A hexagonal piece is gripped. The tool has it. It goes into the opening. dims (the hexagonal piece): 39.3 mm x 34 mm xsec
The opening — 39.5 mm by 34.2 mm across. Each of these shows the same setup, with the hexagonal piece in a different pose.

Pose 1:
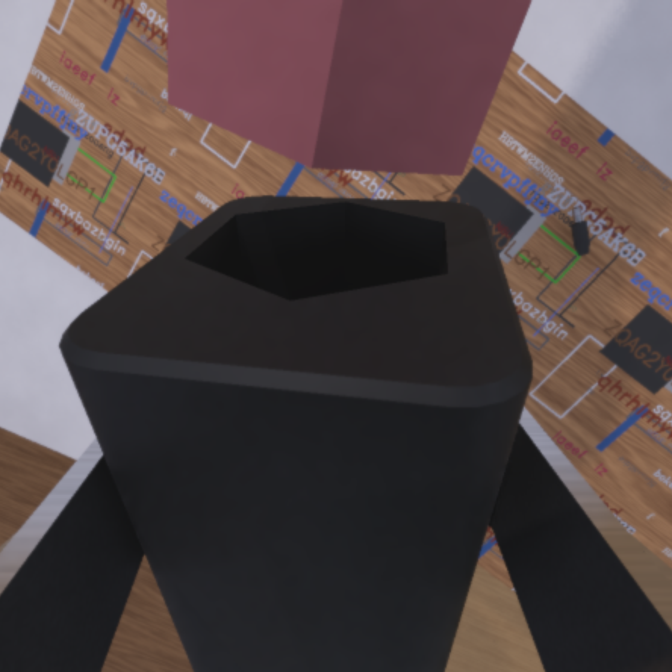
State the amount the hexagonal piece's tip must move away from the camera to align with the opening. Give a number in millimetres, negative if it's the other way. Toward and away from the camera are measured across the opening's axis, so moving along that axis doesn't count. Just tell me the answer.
-2.2
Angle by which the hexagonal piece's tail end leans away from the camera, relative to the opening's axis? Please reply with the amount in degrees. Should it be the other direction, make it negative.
-6
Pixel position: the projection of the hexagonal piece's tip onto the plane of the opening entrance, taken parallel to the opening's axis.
[326, 234]

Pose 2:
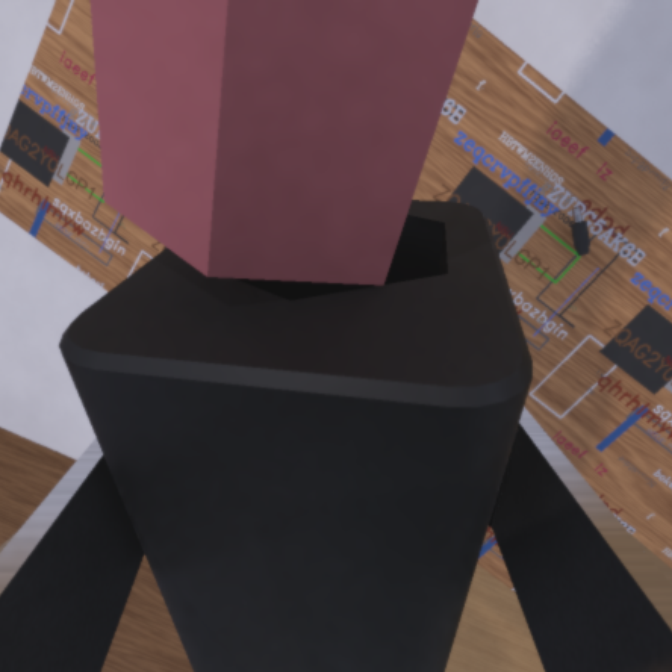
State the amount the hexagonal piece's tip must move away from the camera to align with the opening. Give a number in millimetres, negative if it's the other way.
3.0
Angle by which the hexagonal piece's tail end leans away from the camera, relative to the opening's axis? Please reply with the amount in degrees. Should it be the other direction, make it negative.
-3
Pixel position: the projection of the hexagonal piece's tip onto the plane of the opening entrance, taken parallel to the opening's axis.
[270, 249]
